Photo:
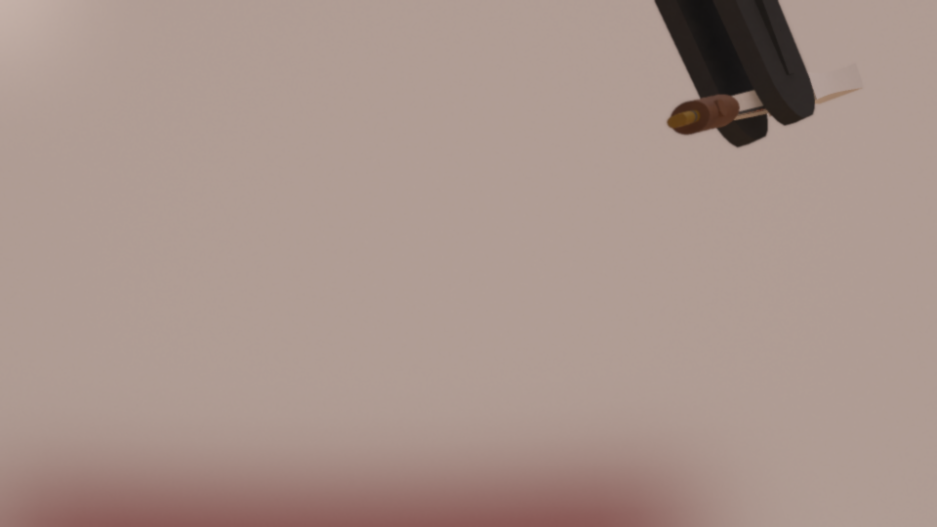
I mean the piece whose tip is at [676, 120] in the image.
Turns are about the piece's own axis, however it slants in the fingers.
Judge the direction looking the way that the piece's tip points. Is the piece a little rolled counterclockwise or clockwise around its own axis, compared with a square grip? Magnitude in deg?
Counterclockwise, 5°
